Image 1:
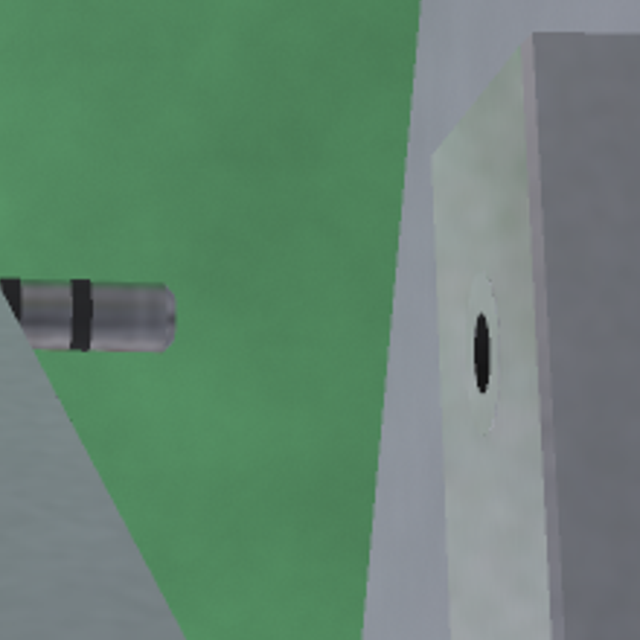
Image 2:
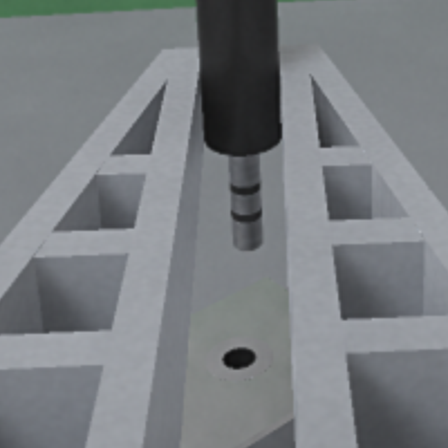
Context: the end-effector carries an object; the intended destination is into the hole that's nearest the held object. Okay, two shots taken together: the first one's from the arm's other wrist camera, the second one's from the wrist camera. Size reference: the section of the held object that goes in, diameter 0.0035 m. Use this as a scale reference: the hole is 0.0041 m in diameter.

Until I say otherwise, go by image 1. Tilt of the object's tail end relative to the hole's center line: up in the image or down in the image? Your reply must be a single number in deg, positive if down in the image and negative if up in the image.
-0.5
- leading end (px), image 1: (172, 317)
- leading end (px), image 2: (248, 246)
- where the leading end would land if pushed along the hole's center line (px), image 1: (490, 323)
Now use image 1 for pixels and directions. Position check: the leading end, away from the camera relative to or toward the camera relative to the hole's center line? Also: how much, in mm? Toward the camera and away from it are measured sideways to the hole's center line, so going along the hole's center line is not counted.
toward, 2.0 mm
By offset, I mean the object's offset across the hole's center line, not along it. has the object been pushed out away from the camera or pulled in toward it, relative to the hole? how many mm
pulled in toward the camera, 2.0 mm
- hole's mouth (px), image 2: (239, 358)
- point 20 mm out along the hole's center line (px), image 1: (87, 346)
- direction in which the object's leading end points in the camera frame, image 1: [1.00, 0.03, 0.04]
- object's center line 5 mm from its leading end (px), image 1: (73, 315)
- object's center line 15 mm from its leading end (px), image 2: (242, 129)
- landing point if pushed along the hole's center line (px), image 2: (258, 362)
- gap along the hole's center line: 15.8 mm
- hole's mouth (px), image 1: (482, 353)
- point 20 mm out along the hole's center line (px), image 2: (225, 210)
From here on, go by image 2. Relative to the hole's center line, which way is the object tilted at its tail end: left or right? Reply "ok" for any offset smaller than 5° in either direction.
ok
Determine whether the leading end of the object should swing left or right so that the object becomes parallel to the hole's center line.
right
